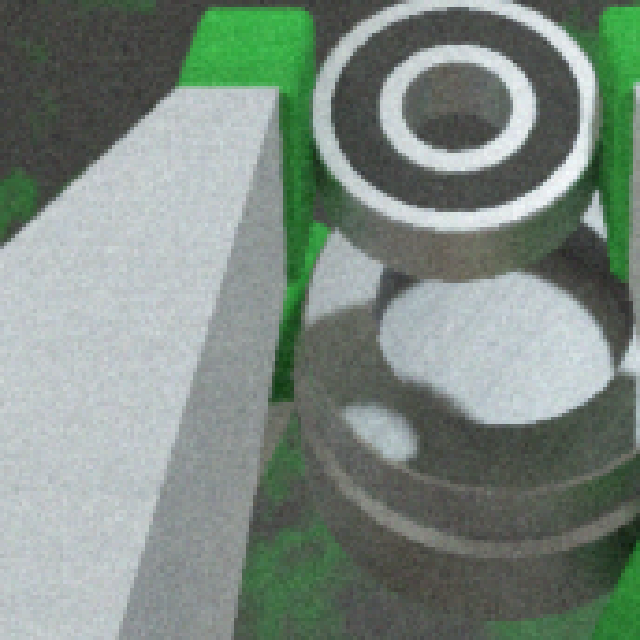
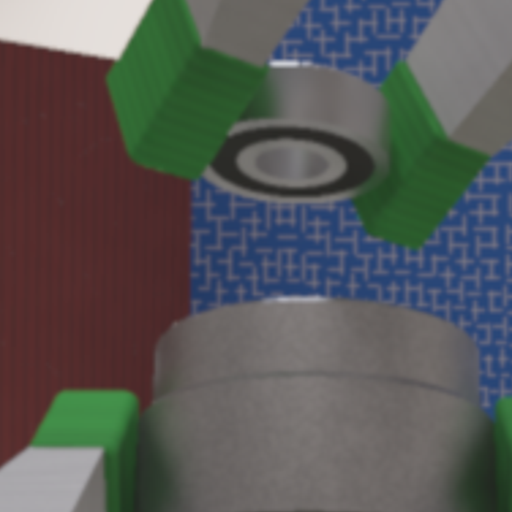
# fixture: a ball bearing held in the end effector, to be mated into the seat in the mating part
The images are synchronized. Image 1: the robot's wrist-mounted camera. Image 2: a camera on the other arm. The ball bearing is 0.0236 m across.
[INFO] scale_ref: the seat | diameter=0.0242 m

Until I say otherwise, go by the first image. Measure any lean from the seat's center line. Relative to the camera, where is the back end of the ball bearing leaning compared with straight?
Toward the camera
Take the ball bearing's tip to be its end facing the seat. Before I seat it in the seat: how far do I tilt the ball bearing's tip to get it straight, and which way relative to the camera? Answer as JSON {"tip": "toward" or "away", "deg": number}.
{"tip": "toward", "deg": 2}
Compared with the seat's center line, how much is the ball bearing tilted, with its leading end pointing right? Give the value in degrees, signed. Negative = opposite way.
0
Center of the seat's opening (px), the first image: (505, 306)
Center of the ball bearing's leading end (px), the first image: (457, 157)
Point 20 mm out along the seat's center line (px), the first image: (509, 178)
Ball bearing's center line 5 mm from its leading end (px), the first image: (457, 122)
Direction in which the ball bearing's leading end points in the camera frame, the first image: [-0.04, 0.65, 0.76]
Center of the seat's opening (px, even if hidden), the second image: (318, 354)
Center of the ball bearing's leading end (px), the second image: (291, 164)
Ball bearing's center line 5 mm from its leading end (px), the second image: (293, 126)
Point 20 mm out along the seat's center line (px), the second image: (320, 198)
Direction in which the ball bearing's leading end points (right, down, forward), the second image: [-0.02, 0.95, -0.30]
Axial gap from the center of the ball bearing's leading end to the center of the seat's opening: 23.2 mm
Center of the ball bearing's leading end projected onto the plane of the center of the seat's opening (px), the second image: (287, 346)
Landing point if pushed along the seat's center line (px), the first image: (457, 308)
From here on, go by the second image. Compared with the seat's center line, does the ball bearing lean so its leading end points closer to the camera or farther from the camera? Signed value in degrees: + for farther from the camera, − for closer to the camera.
2
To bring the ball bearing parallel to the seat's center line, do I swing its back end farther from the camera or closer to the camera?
Farther
